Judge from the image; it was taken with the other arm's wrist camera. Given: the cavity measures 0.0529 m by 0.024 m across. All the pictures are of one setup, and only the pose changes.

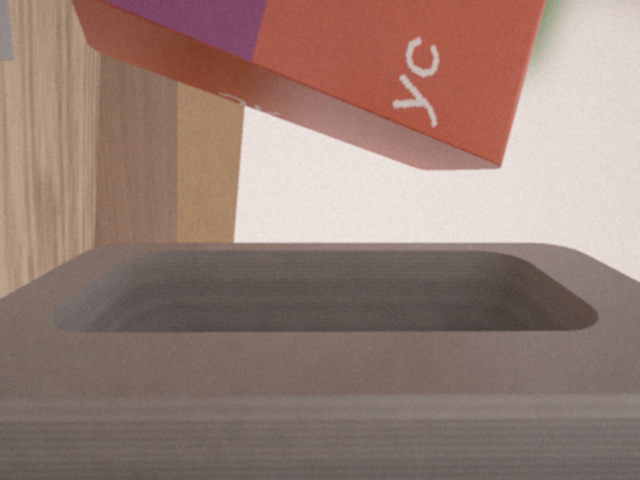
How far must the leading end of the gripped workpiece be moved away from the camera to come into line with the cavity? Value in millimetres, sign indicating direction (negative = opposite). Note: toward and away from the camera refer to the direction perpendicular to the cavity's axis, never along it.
-4.5
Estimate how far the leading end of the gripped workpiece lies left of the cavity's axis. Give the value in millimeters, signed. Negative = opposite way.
2.1
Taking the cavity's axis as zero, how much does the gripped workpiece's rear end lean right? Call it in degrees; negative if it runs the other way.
15
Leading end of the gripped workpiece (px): [307, 111]
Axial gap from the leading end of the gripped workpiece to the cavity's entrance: 18.6 mm

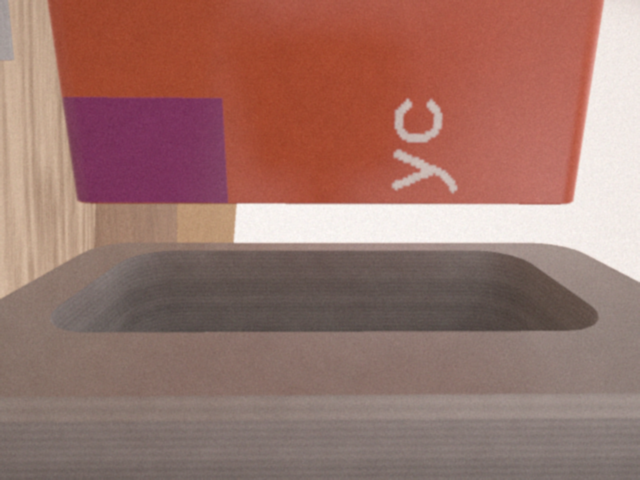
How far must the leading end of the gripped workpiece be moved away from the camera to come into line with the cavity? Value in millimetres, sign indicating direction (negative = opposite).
0.0
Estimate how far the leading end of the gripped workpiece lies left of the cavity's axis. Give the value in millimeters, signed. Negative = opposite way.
0.0
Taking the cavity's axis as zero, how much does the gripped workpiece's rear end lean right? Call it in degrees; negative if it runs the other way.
0
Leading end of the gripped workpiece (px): [327, 189]
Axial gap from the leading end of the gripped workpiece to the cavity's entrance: 10.6 mm

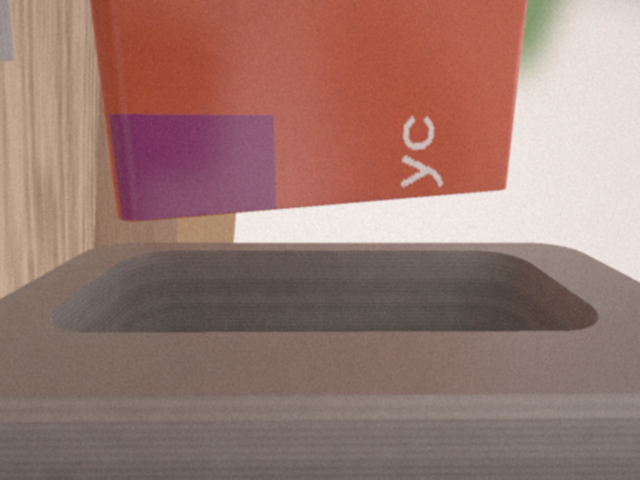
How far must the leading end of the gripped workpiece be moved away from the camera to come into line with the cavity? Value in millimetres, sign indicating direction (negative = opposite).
-6.8
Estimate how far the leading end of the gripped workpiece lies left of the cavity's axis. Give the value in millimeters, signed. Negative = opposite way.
0.4
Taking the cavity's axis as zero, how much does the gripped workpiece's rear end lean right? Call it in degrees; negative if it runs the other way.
0
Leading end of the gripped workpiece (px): [323, 191]
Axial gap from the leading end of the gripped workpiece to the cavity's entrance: 9.3 mm

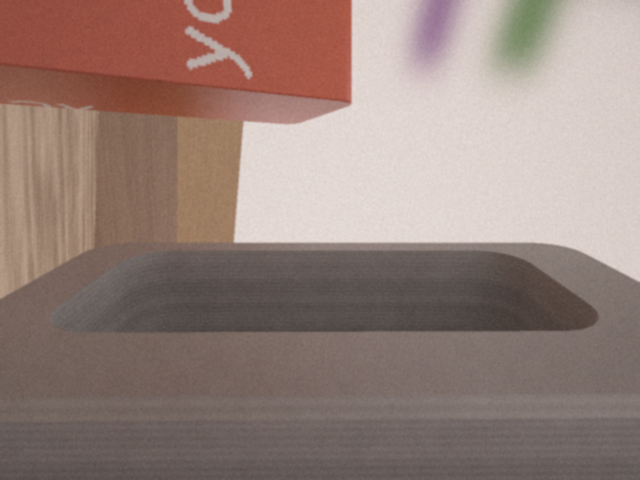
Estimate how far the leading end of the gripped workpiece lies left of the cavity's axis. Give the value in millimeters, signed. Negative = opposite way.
20.9
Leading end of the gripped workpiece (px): [110, 97]
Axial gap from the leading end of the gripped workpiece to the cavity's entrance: 19.8 mm

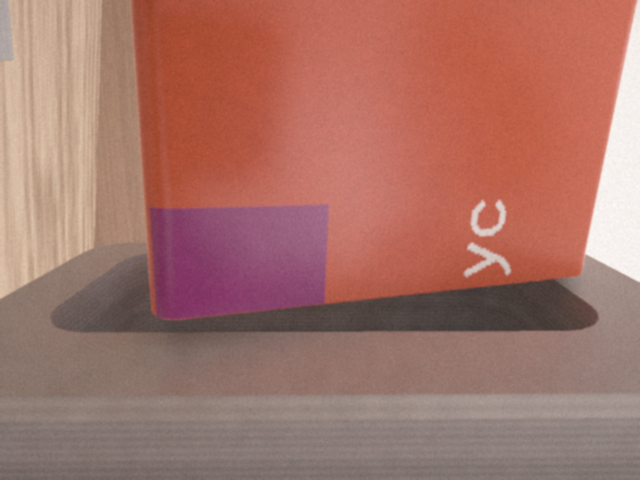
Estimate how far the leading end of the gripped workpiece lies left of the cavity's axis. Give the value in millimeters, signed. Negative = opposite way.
-5.3
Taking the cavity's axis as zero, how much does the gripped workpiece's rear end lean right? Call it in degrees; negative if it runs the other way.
2
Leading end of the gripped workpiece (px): [373, 266]
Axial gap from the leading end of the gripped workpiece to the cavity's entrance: 1.9 mm

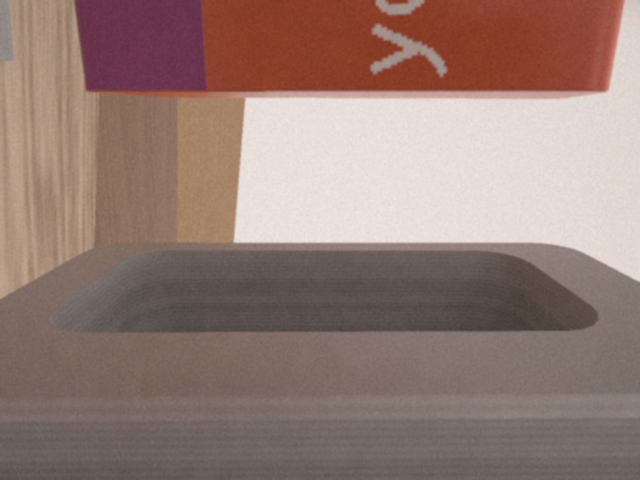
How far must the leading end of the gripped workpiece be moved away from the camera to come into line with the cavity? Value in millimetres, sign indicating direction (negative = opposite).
0.7
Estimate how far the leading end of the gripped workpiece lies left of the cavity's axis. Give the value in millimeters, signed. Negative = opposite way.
-0.2
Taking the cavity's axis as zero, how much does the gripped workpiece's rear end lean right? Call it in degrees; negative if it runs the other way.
0
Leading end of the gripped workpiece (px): [329, 95]
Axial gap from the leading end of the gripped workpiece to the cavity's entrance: 20.2 mm
